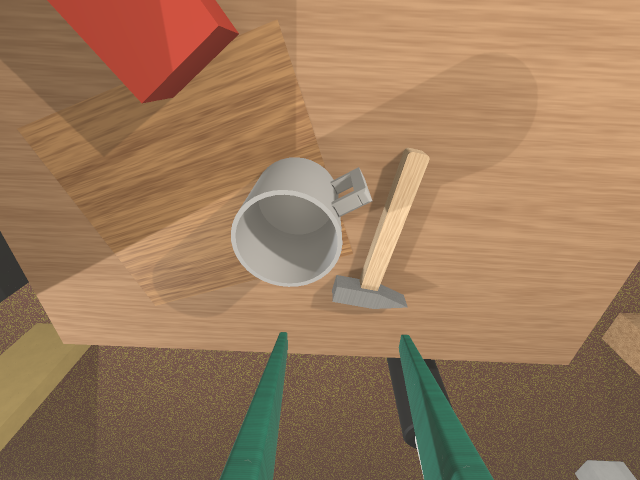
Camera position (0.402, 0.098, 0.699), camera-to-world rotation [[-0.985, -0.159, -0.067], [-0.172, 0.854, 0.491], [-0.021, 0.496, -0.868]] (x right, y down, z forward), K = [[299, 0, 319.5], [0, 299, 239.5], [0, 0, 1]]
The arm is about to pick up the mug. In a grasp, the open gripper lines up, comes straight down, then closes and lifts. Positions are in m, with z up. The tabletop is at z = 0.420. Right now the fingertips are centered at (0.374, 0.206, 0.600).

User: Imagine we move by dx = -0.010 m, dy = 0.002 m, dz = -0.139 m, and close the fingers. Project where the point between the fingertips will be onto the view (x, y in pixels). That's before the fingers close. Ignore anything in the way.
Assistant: (346, 219)

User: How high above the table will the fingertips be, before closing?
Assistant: 0.041 m

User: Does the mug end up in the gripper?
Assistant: Yes

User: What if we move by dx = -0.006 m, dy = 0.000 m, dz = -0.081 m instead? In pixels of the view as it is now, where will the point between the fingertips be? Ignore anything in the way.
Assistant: (346, 251)

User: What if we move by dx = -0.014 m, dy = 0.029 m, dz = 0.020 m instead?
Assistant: (362, 420)
